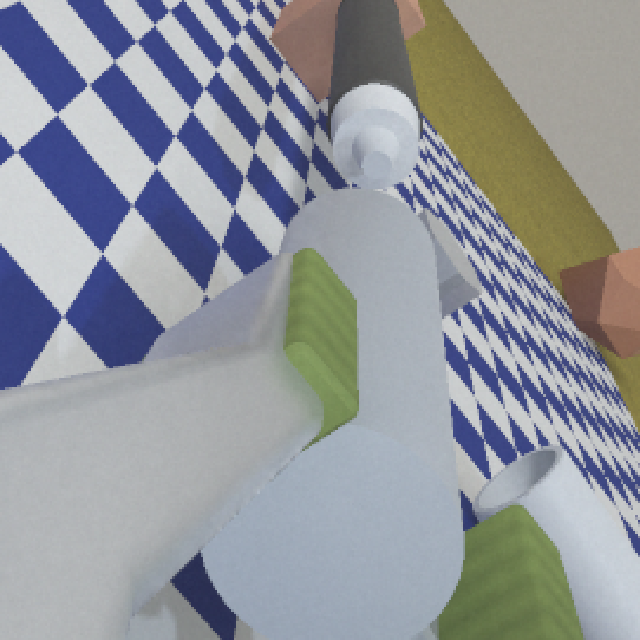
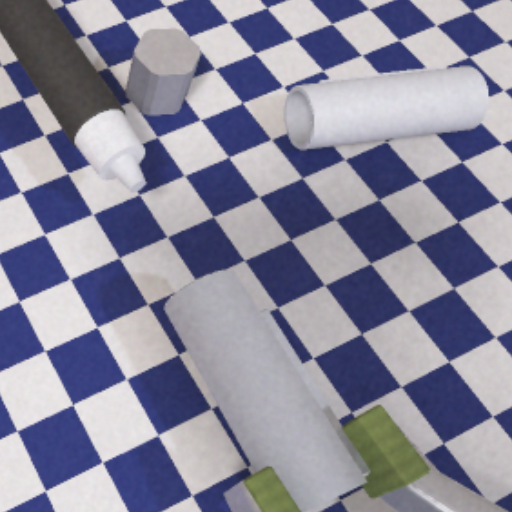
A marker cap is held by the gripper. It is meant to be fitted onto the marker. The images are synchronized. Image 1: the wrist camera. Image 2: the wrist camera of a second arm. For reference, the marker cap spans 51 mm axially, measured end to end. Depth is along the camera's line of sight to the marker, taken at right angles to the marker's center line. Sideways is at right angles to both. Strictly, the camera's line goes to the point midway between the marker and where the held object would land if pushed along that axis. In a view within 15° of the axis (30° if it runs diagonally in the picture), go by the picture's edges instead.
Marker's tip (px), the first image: (376, 165)
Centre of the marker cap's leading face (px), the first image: (357, 260)
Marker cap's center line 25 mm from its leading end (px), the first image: (347, 361)
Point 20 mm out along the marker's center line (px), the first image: (379, 216)
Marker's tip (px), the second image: (138, 186)
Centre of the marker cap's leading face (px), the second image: (199, 290)
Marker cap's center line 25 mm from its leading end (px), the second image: (255, 385)
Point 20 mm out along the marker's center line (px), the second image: (181, 250)
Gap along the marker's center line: 29.8 mm
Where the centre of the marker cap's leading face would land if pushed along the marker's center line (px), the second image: (135, 194)
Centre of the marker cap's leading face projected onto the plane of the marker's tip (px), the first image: (356, 176)
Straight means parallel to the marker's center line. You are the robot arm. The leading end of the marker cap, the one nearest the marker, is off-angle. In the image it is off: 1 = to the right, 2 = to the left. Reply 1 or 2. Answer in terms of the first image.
1
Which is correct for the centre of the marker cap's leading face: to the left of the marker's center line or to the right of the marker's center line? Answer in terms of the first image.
Left
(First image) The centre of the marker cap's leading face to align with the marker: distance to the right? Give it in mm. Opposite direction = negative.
3.0
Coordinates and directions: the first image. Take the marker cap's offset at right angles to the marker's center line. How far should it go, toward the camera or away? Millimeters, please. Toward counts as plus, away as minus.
+1.7 mm
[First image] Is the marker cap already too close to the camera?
No
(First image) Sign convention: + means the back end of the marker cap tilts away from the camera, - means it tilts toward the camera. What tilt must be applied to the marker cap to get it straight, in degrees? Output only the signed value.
+2
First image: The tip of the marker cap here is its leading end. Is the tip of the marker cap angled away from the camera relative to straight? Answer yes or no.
yes
